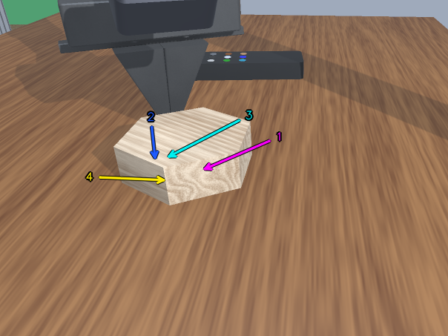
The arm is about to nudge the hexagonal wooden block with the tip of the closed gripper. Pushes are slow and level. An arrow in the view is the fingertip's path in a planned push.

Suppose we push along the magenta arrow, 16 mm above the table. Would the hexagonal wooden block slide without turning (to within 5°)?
No
